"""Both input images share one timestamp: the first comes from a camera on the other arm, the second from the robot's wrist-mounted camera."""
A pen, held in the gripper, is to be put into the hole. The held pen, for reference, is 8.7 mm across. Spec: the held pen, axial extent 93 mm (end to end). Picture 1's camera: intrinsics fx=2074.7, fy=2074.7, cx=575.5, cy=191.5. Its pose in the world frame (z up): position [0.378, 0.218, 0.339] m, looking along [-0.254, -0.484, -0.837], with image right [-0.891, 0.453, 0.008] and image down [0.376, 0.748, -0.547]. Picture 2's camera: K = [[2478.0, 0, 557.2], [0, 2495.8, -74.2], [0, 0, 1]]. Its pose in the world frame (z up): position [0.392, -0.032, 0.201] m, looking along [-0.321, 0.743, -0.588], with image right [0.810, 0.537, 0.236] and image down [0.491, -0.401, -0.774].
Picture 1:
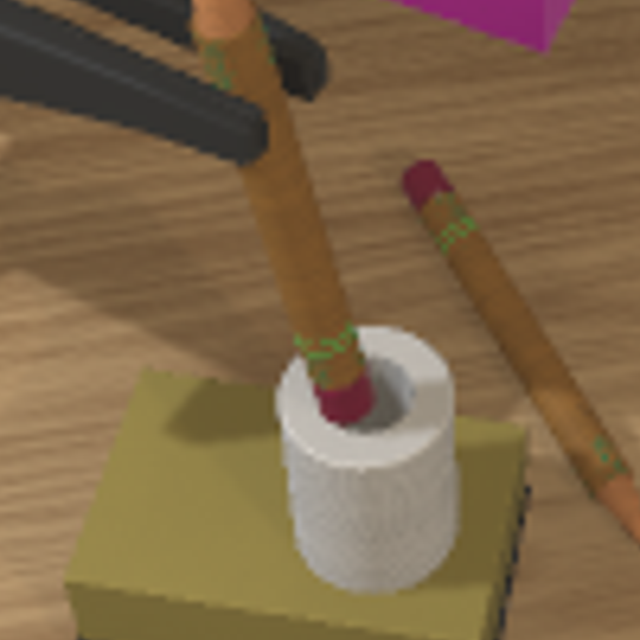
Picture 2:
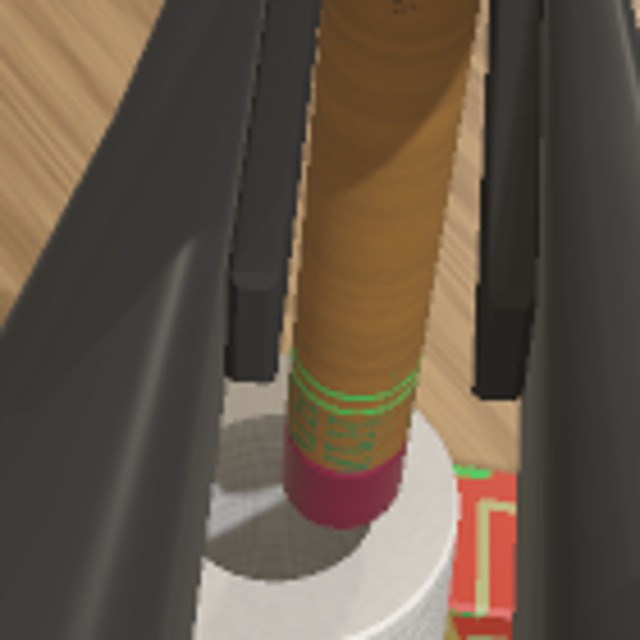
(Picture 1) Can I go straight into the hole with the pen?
No. Swing the pen's rear end 8° right and 4° toward the camera, pivoting on its leading end. Move the pen 2.8 mm right and 3.6 mm away from the camera. Then guide it straight in.
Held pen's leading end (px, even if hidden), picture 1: x=348, y=405
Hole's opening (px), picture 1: x=366, y=393
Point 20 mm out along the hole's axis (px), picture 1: x=360, y=312
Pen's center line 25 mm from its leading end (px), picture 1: x=313, y=294
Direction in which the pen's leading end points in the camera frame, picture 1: [0.12, 0.69, 0.71]
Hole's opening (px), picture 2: x=276, y=495
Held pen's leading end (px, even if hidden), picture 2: x=340, y=479
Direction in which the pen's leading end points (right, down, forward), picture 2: [-0.13, 0.65, 0.75]
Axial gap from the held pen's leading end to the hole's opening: 2.4 mm
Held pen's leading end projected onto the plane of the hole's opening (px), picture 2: x=339, y=500
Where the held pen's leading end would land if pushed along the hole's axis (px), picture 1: x=349, y=414

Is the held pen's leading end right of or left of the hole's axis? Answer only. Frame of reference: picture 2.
Right
